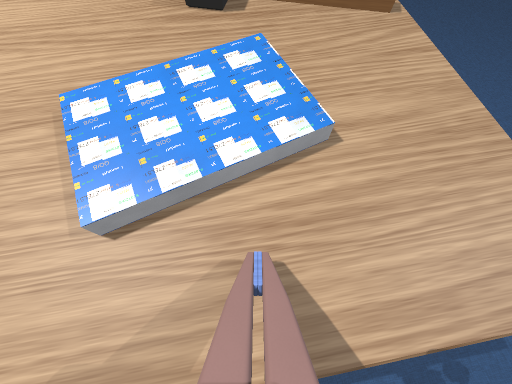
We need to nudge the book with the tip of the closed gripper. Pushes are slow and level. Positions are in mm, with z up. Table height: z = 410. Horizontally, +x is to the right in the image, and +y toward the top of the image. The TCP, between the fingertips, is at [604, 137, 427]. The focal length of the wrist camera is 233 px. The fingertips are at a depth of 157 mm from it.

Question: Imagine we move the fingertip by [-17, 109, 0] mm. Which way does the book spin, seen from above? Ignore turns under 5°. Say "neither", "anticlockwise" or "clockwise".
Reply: anticlockwise

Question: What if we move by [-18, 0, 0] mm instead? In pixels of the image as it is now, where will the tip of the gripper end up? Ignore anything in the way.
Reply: [231, 256]

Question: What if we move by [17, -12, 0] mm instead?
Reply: [283, 274]

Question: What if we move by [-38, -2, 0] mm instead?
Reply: [201, 259]

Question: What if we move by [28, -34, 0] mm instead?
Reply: [303, 312]

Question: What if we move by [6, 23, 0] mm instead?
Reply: [266, 223]
